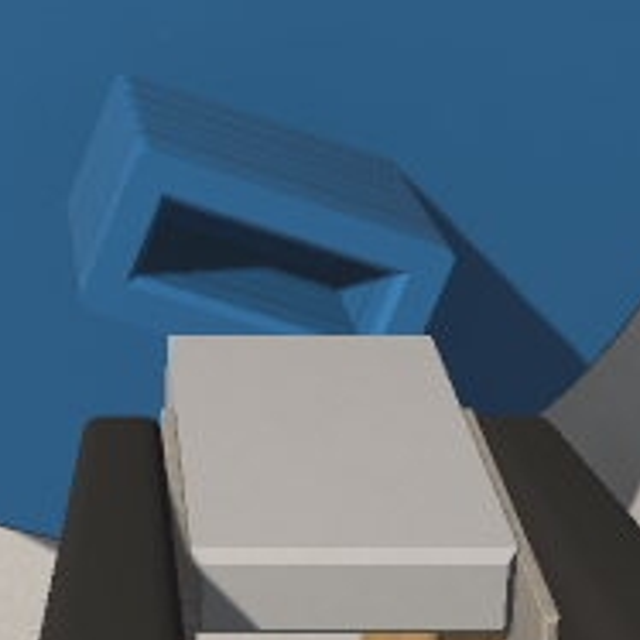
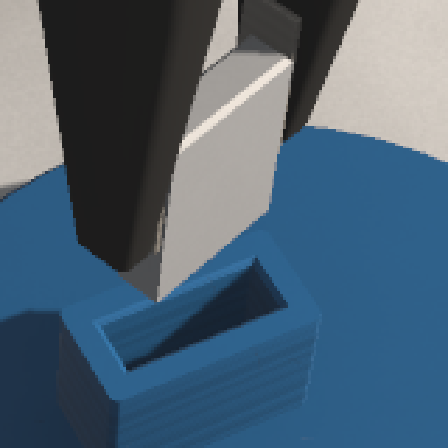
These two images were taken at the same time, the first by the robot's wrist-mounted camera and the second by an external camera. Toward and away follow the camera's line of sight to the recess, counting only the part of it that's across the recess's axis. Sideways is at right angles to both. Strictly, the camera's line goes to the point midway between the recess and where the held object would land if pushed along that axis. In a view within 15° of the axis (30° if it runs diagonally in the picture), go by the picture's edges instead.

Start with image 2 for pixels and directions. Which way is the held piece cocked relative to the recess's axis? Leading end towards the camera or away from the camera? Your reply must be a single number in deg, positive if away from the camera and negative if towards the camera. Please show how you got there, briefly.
If it were straight, the held piece would be seen about 36° from end-on
It's seen about 40° from end-on
Its back end leans 40 - 36 = 4° away from the camera, so its leading end points towards the camera
Final answer: -4

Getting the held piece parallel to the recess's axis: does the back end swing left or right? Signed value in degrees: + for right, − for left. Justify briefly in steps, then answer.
Leading end at [193, 245]
20 mm back along its center line: [209, 123]
If it were straight, that would be at [205, 132]
The difference has a component of 3.2 px right
At about 9.63 px/mm, that's 3.2 / 9.63 = 0.3 mm
Its back end leans asin(0.3 / 20) = 1° that way, so its leading end points left
Final answer: -1

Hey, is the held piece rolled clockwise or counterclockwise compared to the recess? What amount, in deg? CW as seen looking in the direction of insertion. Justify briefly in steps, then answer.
Across its leading end, its midline runs from [178, 235] to [208, 256]
Matched to the recess, that would run from [183, 232] to [202, 259]
So it's rolled about 20° counterclockwise
Final answer: 20° counterclockwise

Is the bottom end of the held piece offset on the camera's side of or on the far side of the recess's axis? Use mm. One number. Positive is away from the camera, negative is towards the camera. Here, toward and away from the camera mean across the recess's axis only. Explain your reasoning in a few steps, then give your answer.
Image 2: leading end at [193, 245], recess at [191, 313]
Image 1: leading end at [296, 366], recess at [268, 279]
Let g be the gap along the axis, d the offset away from image 2's camera, and s the offset to the right in image 2
s ≈ -0.6 mm
In image 2 it looks 7.4 mm out along the axis: 0.57 g + 0.82 d = 7.4
In image 1 it looks -0.4 mm across the axis (right is positive): -0.97 d - 0.26 s = -0.4
Solving: g = 12.2 mm, d = 0.6 mm
Final answer: 0.6
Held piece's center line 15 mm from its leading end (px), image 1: [328, 492]
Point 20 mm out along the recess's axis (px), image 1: [321, 414]
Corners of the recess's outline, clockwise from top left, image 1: [167, 203], [398, 278], [366, 352], [137, 279]
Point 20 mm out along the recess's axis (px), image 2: [203, 207]
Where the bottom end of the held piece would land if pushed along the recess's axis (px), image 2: [186, 308]
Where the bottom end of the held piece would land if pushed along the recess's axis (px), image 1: [266, 289]

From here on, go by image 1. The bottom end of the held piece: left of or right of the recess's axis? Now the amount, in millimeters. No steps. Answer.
0.4 mm left
